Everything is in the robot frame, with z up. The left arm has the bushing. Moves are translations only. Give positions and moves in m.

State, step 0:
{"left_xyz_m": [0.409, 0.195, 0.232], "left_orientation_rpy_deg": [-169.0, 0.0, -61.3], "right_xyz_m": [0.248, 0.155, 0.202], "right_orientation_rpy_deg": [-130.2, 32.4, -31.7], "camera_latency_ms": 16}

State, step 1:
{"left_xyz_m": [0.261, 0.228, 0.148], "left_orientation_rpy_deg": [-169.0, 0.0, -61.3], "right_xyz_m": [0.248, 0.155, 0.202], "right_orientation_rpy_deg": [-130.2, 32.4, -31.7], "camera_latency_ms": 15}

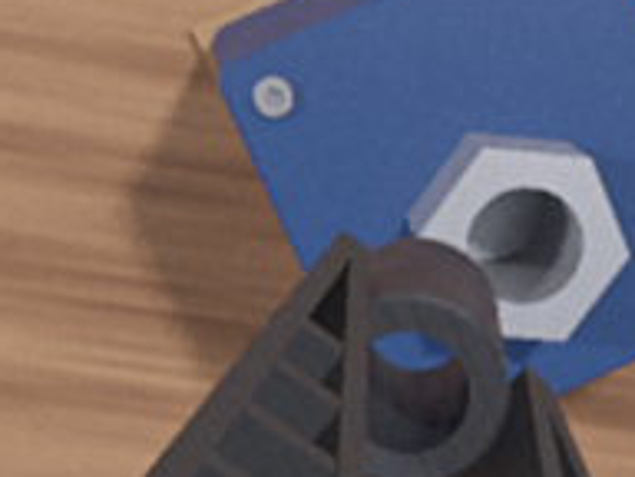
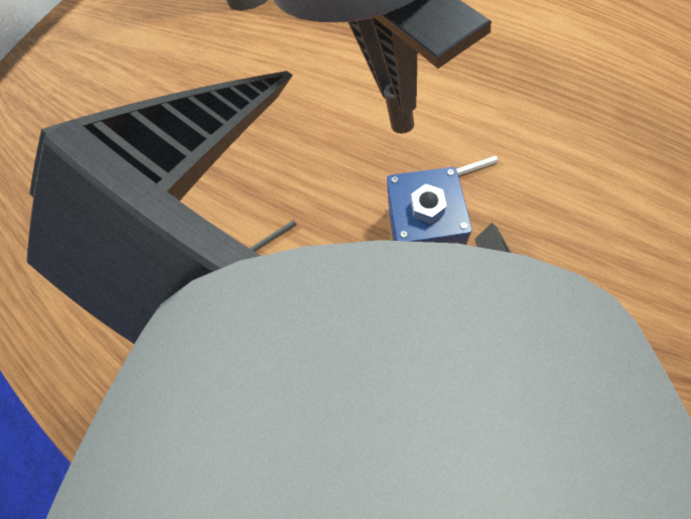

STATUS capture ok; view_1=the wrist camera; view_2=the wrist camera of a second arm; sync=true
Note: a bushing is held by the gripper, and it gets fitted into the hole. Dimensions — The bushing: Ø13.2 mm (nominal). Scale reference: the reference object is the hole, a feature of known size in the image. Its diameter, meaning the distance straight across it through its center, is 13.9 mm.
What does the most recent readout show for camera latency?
15 ms

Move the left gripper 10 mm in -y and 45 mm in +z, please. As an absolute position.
[0.261, 0.218, 0.193]

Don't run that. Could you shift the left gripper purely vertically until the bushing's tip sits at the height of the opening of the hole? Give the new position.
[0.261, 0.228, 0.084]
